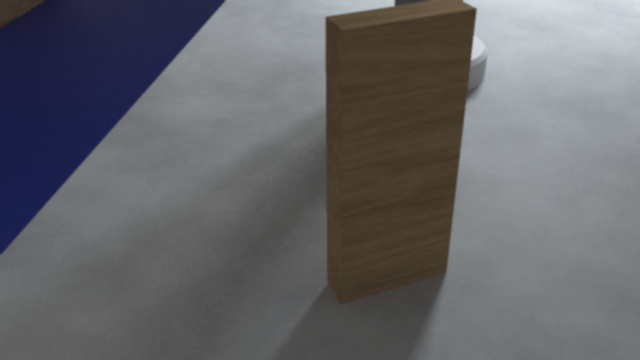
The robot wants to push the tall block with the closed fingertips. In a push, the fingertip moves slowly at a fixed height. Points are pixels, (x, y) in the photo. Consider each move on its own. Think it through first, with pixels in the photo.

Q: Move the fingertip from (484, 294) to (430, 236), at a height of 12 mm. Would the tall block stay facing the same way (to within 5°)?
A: Center of mass: (393, 161)
Looking along the push, its line passes 25 mm right of the center of mass.
Pushing on the right turns it counterclockwise.
Answer: No.

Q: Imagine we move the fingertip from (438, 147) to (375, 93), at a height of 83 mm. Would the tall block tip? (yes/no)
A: Center of mass: (393, 161)
The push is 83 mm up, and the edge of the base is 7 mm past the center of mass.
Tipping takes table friction over about 0.1, and most tables have more.
Answer: yes
